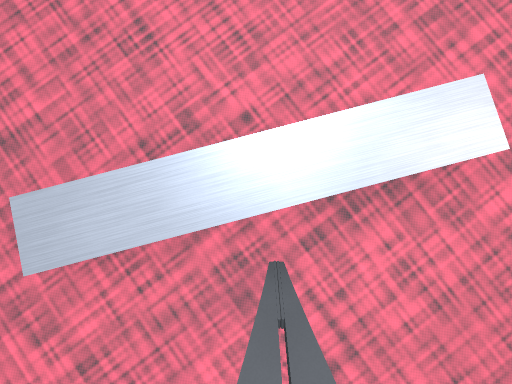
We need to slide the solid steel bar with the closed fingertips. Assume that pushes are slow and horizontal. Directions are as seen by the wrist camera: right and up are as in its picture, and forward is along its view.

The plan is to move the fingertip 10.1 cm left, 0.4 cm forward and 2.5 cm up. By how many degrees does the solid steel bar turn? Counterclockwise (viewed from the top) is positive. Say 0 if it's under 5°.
-8

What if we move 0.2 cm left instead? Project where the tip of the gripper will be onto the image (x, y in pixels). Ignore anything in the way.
(272, 265)

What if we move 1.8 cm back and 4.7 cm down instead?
(278, 369)

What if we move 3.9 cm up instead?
(276, 196)

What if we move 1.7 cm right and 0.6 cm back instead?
(308, 267)
